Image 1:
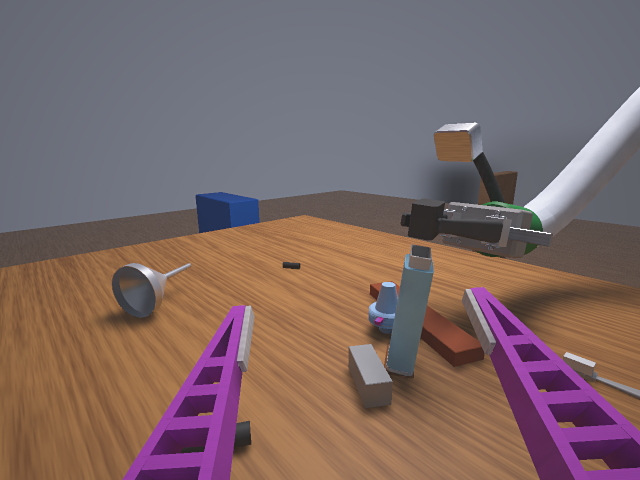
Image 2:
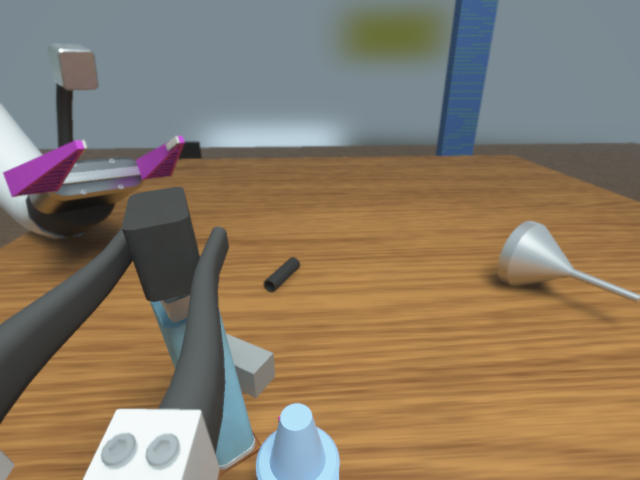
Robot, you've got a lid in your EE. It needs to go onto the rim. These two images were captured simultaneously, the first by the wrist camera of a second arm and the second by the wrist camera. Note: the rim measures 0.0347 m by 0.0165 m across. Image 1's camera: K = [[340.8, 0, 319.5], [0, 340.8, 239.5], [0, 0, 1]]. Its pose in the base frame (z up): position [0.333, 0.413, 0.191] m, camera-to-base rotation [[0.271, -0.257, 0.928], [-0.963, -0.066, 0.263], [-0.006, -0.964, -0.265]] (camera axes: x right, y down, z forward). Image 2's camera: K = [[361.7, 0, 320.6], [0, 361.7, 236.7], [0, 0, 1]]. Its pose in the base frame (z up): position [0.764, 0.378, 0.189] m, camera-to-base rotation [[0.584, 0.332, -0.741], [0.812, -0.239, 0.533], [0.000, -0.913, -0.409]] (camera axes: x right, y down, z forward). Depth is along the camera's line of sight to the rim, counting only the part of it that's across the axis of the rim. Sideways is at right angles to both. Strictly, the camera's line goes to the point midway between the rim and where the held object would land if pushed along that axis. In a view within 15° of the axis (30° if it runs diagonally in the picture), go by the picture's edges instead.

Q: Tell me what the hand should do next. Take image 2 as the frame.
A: Turn the lid 14° anticlockwise, as seen from its rear end. Shift the lid 1.1 mm to the left and 14.4 mm away from the viewer. Then slide it straight on.
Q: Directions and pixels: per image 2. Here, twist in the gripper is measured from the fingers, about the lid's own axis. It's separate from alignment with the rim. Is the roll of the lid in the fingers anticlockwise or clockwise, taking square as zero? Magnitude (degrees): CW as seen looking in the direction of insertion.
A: anticlockwise, 22°
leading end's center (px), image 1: [424, 234]
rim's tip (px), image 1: [421, 251]
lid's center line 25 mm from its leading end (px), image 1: [428, 205]
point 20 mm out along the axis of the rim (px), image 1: [425, 228]
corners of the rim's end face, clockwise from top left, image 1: [411, 244], [430, 247], [432, 259], [410, 256]
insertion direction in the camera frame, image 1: [-0.09, 0.95, 0.29]
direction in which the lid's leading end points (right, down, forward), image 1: [-0.07, 0.96, 0.28]
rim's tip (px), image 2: [174, 278]
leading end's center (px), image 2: [174, 270]
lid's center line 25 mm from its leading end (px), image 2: [158, 212]
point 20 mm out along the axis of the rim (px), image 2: [161, 238]
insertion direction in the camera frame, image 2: [0.08, 0.88, 0.46]
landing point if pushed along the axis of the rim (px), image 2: [182, 294]
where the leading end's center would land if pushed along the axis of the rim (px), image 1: [421, 246]
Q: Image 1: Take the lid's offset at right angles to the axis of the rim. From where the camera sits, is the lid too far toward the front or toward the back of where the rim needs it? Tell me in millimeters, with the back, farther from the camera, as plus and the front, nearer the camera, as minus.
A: +14.4 mm
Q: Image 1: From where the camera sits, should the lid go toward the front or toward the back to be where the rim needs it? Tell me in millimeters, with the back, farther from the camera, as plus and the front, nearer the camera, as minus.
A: -14.4 mm
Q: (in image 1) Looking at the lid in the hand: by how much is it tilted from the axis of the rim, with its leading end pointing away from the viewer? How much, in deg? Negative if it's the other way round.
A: 0
